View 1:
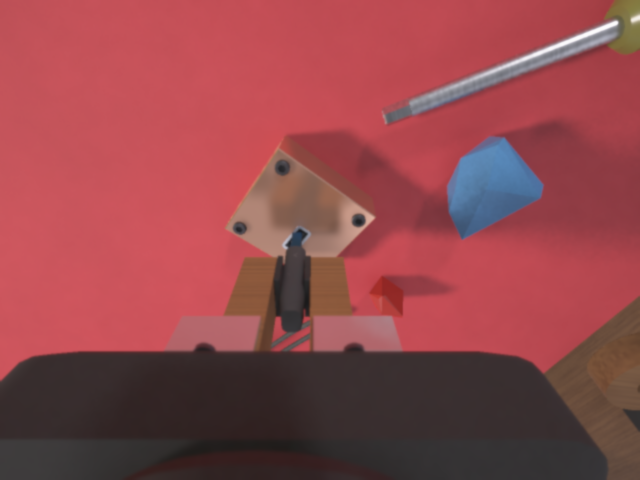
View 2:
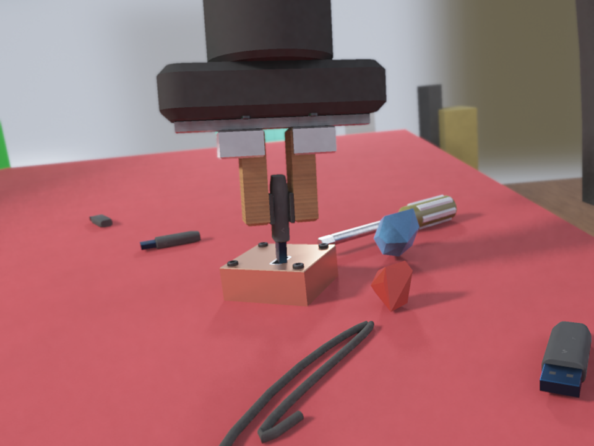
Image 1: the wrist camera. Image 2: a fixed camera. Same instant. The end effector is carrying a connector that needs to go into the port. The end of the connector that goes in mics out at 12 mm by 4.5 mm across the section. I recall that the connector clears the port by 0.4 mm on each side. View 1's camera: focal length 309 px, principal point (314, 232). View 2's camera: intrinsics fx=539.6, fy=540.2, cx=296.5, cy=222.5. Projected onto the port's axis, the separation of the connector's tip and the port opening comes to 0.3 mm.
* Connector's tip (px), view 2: (281, 260)
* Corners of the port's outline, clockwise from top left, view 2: (271, 263), (281, 256), (289, 257), (279, 264)

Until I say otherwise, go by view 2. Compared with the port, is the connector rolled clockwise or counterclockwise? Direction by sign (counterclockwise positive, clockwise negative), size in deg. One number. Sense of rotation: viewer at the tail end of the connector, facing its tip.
36
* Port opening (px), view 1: (296, 239)
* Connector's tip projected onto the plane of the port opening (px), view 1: (297, 242)
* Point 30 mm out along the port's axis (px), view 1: (287, 283)
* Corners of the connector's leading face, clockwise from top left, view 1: (292, 232), (301, 232), (302, 252), (293, 252)

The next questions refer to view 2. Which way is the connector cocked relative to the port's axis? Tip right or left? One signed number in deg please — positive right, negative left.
-4

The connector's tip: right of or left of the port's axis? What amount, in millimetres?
Right, 0.6 mm

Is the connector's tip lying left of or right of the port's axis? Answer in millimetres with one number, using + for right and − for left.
0.6
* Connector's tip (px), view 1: (297, 242)
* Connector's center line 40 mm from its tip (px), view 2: (278, 188)
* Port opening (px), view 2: (280, 260)
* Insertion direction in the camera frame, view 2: [0.10, 0.97, 0.23]
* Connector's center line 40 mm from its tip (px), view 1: (292, 306)

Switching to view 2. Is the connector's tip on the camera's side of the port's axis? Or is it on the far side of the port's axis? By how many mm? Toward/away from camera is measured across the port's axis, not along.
Camera's side, 1.4 mm

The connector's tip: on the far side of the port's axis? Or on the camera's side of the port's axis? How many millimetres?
Camera's side, 1.4 mm
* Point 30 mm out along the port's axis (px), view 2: (274, 207)
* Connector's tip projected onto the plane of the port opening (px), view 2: (281, 260)

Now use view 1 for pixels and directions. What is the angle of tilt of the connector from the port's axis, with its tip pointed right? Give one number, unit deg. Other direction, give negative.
-4
